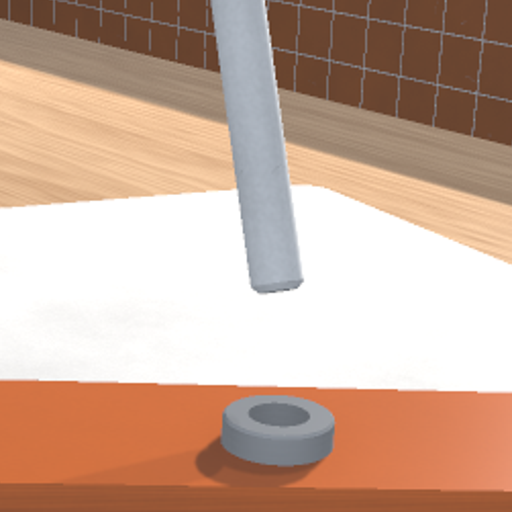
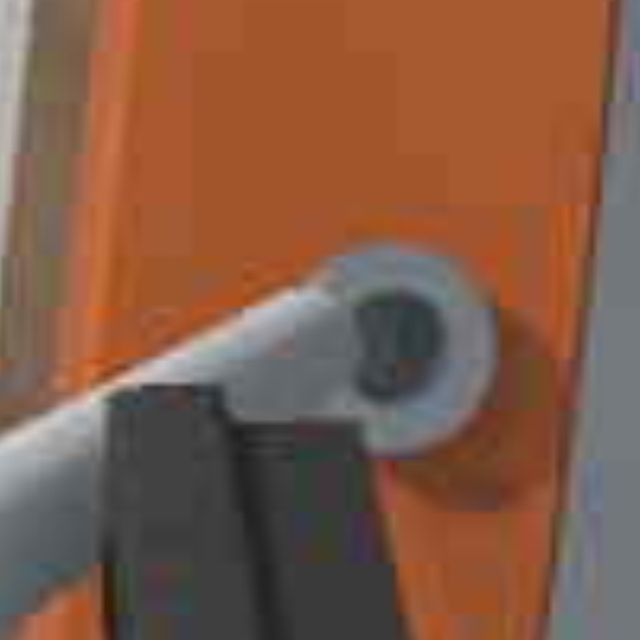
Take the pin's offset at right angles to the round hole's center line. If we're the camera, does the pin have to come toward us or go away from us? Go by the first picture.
toward us

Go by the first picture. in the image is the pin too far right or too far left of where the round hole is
too far left

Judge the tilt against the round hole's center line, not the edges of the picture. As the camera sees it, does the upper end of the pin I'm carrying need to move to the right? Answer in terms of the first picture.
Yes

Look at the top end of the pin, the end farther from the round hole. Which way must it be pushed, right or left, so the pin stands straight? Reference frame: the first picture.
Right

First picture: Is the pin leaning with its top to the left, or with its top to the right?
Top to the left

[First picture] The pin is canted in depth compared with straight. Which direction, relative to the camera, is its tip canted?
Toward the camera

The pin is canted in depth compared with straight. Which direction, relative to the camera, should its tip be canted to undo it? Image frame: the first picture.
Away from the camera
